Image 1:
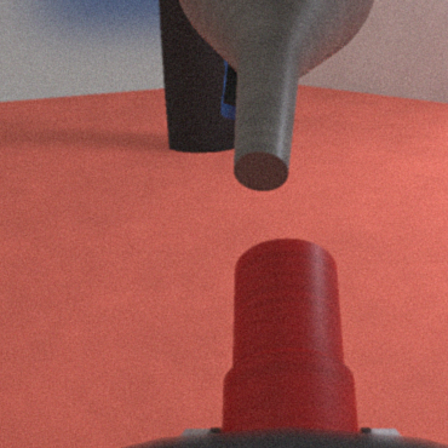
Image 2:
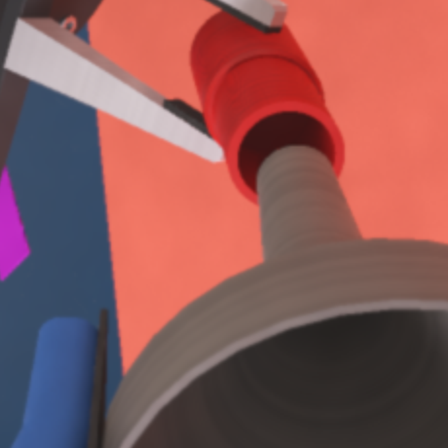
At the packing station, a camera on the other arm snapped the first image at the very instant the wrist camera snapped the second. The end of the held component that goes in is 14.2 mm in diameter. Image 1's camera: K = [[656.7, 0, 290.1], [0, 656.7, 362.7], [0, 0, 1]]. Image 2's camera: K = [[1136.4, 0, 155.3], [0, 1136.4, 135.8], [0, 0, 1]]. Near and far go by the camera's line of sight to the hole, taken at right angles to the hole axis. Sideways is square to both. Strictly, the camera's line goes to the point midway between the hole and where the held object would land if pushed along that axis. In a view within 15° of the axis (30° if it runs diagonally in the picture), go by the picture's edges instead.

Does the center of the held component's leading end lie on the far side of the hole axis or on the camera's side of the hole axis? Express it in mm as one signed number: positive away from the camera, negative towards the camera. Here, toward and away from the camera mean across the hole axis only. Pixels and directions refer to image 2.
-6.3
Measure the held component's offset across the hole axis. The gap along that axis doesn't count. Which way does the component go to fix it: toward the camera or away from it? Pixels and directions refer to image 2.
Away from the camera, 6.3 mm.
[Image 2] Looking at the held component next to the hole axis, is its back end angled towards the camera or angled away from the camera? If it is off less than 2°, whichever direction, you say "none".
none
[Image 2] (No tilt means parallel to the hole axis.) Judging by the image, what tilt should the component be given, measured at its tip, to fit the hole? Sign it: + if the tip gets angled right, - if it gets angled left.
-4°
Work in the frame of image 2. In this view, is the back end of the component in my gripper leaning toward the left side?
Yes
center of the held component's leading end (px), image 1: [261, 172]
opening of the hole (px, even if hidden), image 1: [285, 272]
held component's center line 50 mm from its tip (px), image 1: [272, 16]
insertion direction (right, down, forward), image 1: [0.02, 0.86, -0.51]
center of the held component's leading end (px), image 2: [295, 181]
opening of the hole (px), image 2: [286, 157]
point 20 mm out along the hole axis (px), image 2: [308, 207]
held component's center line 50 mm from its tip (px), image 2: [346, 387]
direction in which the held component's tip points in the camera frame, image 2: [0.01, -0.40, 0.92]
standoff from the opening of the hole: 22.8 mm
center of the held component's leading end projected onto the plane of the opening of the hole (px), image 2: [271, 125]
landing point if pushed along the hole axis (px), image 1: [261, 258]
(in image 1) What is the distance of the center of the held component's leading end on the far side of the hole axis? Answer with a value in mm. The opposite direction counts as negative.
-4.2
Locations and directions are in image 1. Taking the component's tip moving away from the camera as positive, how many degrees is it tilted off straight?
3°
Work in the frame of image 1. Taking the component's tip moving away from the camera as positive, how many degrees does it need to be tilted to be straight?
-3°
